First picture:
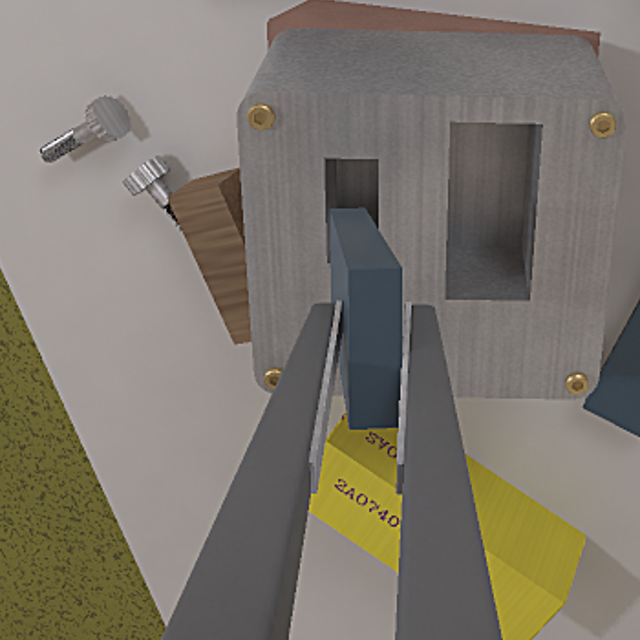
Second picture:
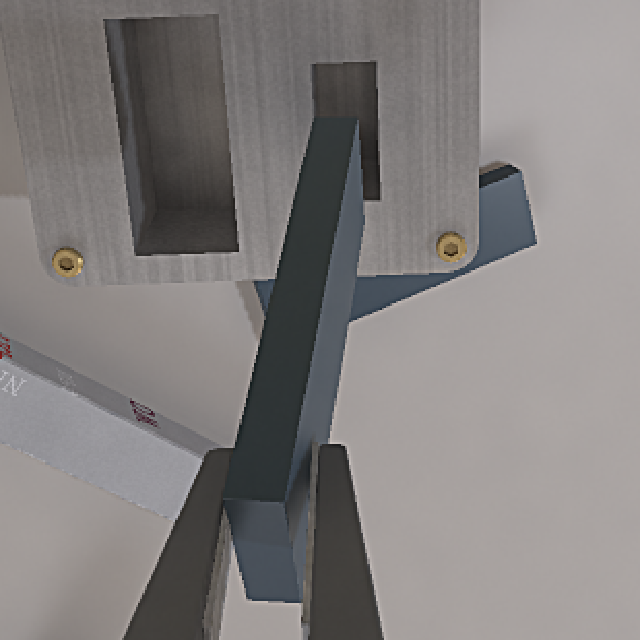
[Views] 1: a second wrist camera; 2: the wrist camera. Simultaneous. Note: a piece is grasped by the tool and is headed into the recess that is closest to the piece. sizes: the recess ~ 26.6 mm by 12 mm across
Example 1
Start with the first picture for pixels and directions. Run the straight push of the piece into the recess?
Not yet. Tilt the piece's back end 4° to the left and 21° away from the viewer, pivoting on its tip. Then push it straight in.
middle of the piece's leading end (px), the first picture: (347, 260)
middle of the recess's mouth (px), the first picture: (351, 212)
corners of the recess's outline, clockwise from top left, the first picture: (324, 158), (378, 159), (378, 264), (327, 263)
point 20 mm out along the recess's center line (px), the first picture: (344, 254)
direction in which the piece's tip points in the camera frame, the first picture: [-0.16, -0.10, 0.98]
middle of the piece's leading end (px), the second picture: (340, 170)
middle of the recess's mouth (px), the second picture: (346, 134)
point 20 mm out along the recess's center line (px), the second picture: (346, 166)
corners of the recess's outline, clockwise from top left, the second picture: (310, 63), (376, 61), (381, 201), (318, 203)
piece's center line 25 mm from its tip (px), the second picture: (320, 270)
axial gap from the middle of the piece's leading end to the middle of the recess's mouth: 22.5 mm
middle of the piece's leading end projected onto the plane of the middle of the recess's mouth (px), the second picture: (341, 134)
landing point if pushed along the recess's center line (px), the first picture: (356, 212)
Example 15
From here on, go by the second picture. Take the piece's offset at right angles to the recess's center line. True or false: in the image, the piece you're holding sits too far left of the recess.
True
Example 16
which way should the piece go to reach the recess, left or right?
right
